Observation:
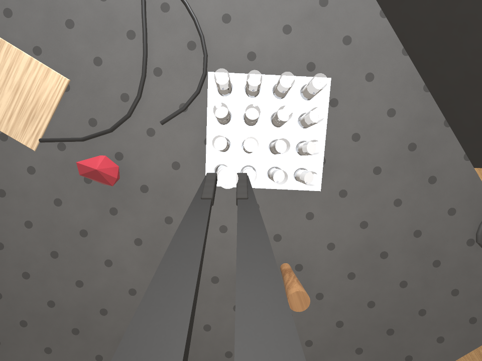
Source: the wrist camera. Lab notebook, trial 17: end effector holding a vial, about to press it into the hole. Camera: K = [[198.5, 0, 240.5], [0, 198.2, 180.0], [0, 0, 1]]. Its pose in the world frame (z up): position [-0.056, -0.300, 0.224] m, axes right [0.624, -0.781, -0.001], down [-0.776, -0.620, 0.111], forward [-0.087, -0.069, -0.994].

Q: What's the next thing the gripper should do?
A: Tilt the vial's tail end 8° left, pivoting on its tip. Move the vial 4.7 mm left and 0.8 mm down in the image. Then slide it straight in.
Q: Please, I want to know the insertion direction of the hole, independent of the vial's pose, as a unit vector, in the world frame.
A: [0.00, 0.00, -1.00]
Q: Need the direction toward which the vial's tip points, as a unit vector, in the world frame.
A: [-0.09, 0.10, -0.99]
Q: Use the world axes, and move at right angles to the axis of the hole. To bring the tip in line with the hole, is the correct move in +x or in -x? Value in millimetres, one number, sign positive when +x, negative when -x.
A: -3.6
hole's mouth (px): (221, 172)
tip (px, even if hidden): (223, 173)
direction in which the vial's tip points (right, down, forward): [-0.13, -0.10, 0.99]
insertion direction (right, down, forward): [0.00, -0.11, 0.99]
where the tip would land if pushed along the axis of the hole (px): (226, 171)
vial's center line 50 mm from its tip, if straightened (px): (217, 179)
